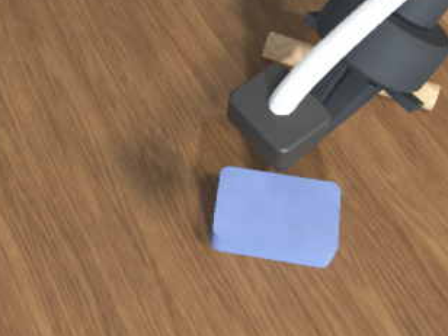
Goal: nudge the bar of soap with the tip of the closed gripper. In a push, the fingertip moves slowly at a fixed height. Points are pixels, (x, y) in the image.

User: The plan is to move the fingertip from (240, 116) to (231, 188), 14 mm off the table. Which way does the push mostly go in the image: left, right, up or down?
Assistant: down

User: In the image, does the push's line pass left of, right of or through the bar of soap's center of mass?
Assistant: Left of it

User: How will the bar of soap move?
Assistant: It slides, and turns counterclockwise by about 15° (seen from above).
